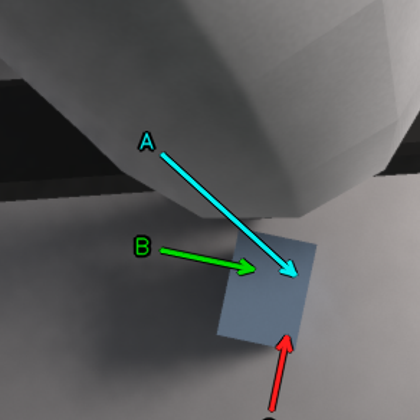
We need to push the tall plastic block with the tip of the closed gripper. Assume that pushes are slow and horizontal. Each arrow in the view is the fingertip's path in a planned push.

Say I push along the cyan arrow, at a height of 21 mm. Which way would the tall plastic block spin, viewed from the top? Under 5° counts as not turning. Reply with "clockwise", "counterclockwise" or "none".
clockwise
